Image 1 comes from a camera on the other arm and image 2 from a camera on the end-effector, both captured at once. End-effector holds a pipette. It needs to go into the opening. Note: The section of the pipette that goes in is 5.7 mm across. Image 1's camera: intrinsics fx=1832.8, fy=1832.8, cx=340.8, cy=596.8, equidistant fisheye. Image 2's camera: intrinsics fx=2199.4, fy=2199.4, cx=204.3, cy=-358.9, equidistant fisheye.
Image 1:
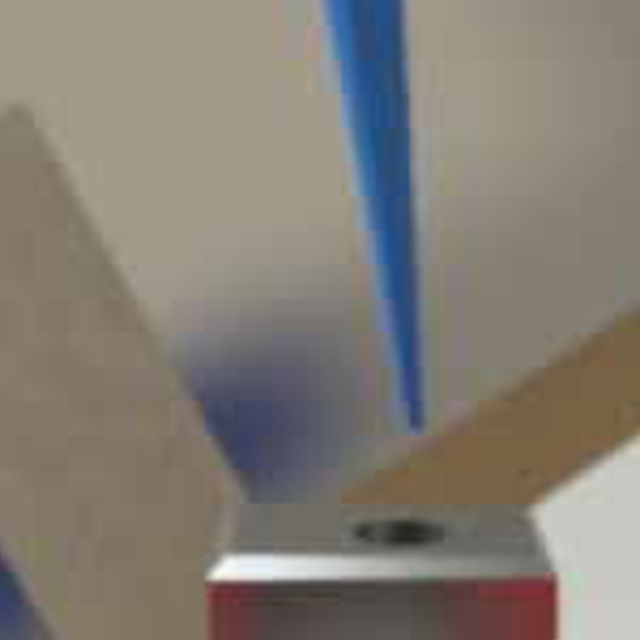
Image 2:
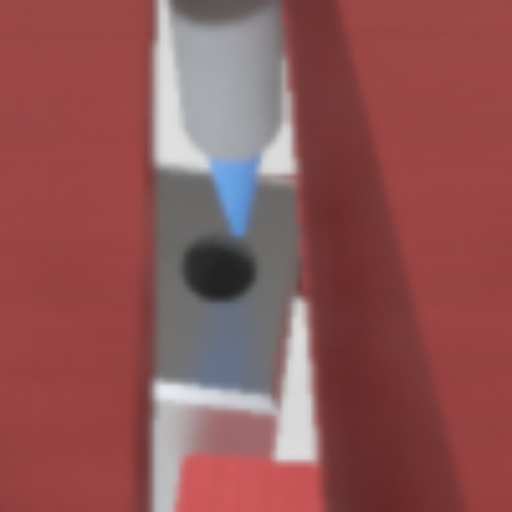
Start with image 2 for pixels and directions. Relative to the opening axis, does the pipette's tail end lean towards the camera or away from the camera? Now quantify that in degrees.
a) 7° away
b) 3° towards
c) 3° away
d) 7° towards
d
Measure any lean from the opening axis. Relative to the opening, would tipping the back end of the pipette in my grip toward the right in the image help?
Yes
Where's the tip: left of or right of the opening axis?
right
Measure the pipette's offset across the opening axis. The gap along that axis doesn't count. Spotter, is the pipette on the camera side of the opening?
No
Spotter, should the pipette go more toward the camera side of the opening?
Yes
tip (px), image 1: (415,430)
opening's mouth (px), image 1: (401,532)
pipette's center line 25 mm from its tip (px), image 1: (372,68)
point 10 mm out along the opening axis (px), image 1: (403,393)
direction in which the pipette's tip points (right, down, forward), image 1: [0.12, 0.96, 0.27]
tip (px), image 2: (239,230)
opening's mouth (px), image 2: (219,267)
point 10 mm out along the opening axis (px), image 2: (221,227)
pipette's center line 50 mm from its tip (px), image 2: (228,38)
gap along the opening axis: 0.78 cm
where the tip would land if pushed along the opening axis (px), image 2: (237,261)
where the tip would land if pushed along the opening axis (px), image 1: (414,538)
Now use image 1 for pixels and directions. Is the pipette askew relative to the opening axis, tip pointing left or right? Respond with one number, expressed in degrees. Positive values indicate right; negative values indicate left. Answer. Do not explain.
7
